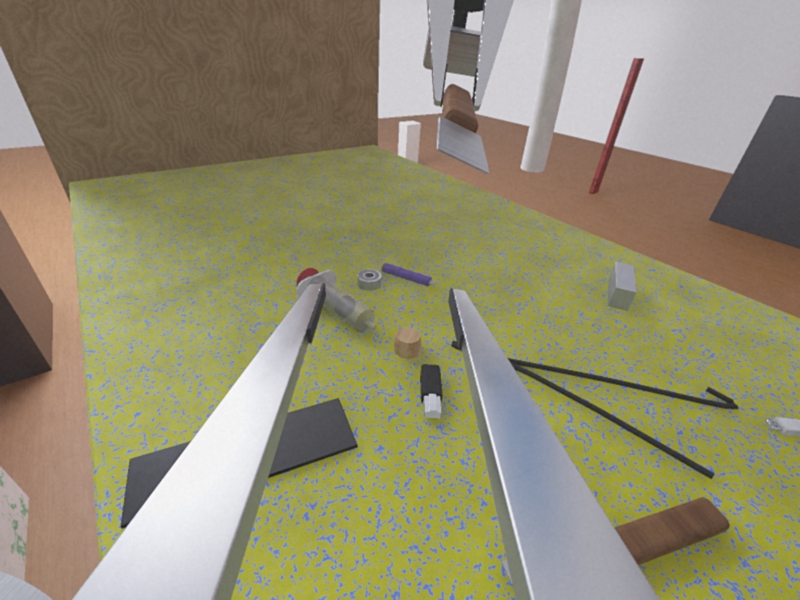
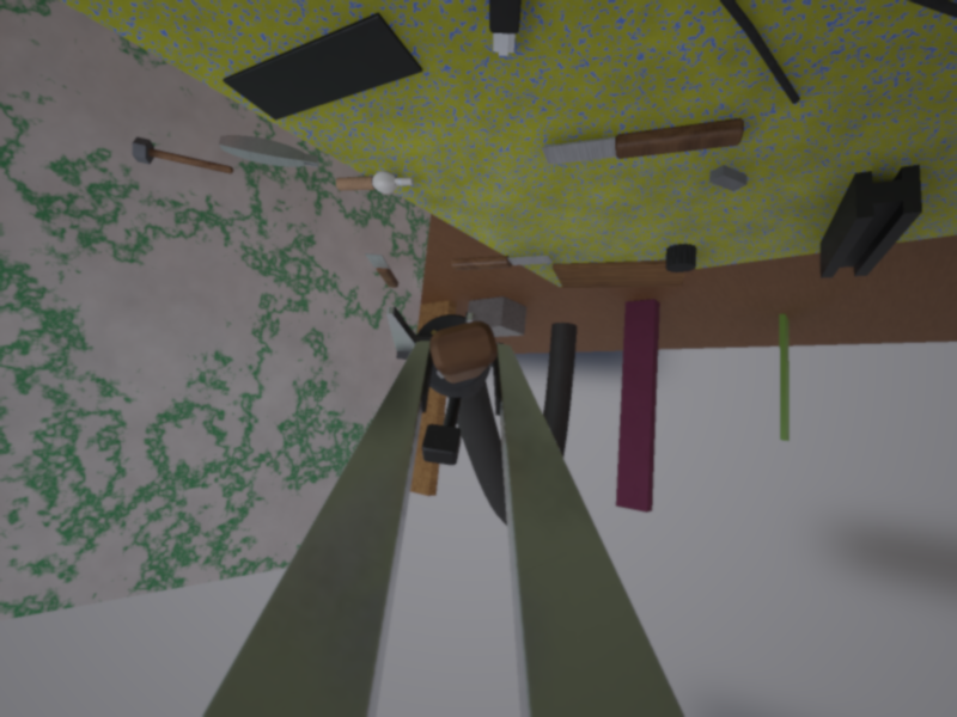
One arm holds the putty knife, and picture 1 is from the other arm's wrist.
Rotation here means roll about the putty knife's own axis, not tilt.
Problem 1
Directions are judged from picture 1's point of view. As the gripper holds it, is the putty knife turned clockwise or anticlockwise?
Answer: Clockwise
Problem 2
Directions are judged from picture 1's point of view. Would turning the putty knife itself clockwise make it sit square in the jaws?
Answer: No
